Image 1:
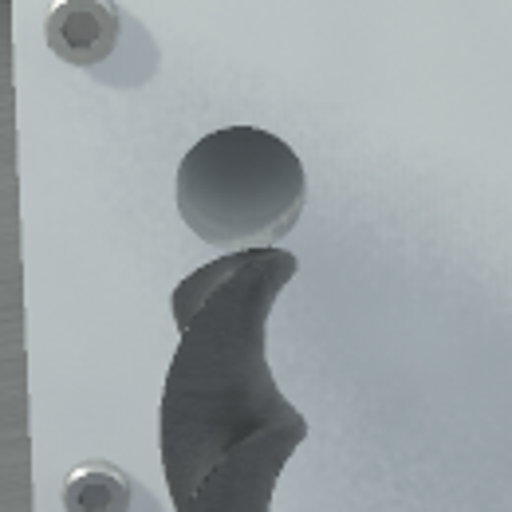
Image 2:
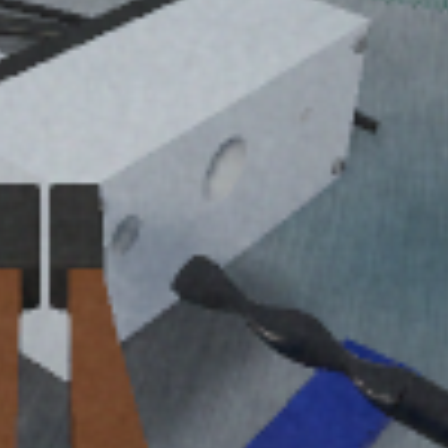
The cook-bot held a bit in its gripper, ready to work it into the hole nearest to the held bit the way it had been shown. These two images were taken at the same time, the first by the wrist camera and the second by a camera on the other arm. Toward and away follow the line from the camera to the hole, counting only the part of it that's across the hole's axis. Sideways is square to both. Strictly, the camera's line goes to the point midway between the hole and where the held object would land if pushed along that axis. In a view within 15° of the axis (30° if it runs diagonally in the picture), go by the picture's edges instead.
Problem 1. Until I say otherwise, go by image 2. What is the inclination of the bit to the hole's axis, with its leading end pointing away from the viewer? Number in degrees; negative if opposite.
-1

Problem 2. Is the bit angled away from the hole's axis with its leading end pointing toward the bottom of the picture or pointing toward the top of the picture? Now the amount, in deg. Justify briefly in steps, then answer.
Leading end at (184, 271)
50 mm back along its center line: (380, 382)
If it were straight, that would be at (382, 376)
The difference has a component of 6.4 px toward the bottom of the picture
At about 5.05 px/mm, that's 6.4 / 5.05 = 1.3 mm
Its back end leans asin(1.3 / 50) = 1° that way, so its leading end points toward the top of the picture
Answer: up, 1°
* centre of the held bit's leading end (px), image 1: (233, 282)
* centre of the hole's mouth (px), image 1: (240, 189)
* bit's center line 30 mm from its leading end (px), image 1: (234, 480)
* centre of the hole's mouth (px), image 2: (125, 236)
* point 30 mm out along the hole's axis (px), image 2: (233, 294)
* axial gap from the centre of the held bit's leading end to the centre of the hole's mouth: 17.3 mm
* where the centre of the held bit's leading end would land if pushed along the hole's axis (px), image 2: (123, 238)
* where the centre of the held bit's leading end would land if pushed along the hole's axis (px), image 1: (233, 195)

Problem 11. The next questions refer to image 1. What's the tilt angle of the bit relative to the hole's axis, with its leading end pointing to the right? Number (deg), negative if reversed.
0
